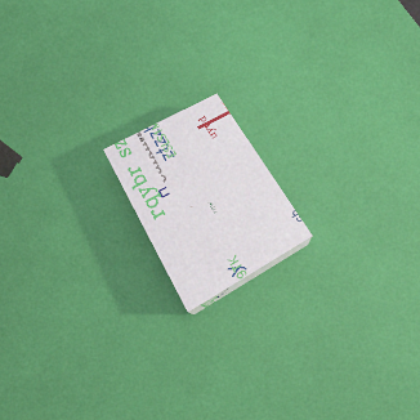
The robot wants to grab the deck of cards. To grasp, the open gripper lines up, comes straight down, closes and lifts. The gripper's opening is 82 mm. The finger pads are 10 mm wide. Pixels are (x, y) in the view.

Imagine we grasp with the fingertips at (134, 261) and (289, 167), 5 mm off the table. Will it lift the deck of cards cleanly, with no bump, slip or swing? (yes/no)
yes
